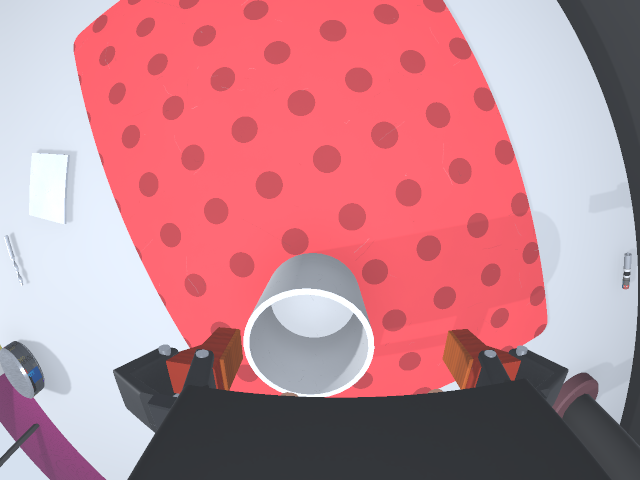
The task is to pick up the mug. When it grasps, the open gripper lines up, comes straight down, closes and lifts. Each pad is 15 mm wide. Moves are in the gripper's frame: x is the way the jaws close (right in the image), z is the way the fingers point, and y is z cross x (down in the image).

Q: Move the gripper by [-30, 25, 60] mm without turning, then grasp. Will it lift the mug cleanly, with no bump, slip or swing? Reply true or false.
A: false
